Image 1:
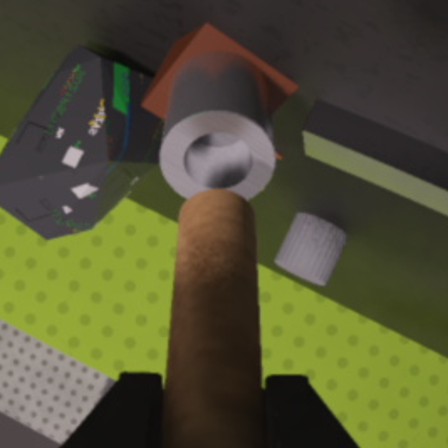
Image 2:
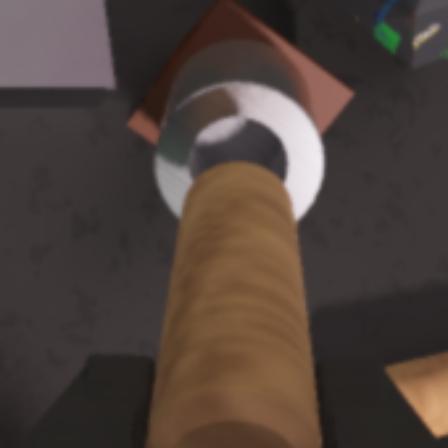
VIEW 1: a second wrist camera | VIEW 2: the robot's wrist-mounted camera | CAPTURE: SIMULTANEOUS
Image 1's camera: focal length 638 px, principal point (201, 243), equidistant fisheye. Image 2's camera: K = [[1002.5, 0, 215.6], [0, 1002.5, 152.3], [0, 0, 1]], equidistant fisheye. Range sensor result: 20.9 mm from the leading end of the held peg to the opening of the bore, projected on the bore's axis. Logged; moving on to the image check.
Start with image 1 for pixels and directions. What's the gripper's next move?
It's lined up and straight, so guide it straight in.
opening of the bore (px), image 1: (218, 161)
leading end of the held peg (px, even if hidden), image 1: (217, 213)
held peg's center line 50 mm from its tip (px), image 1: (213, 396)
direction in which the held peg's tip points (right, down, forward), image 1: [0.03, -0.67, 0.74]
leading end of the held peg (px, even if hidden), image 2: (238, 210)
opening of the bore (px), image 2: (238, 165)
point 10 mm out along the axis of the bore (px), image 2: (238, 185)
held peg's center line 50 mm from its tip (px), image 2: (235, 381)
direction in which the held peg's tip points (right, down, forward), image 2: [0.03, -0.32, 0.95]
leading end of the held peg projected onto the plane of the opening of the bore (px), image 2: (238, 165)
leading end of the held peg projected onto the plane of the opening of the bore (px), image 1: (218, 161)
